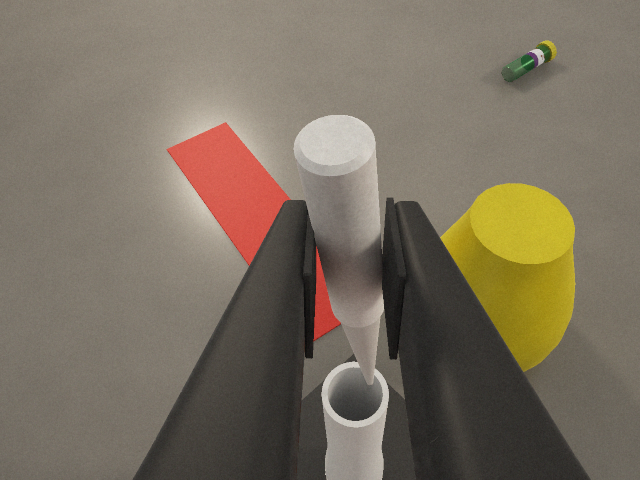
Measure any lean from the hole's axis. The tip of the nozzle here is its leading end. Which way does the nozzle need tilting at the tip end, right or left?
Left
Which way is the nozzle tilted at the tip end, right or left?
Right
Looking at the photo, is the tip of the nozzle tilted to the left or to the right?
To the right.
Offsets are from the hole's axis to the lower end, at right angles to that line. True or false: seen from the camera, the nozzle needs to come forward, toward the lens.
True
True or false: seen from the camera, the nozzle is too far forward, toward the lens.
False
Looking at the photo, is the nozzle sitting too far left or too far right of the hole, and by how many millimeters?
Too far right, 4.0 mm
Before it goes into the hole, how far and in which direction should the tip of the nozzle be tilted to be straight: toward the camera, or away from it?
3° toward the camera
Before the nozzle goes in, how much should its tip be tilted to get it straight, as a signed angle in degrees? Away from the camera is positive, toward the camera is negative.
-3°
